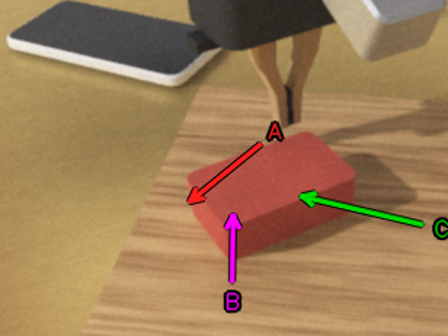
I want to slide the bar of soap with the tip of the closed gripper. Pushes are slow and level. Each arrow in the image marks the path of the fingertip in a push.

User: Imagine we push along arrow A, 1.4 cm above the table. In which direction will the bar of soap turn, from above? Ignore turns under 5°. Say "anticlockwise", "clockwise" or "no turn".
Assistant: anticlockwise
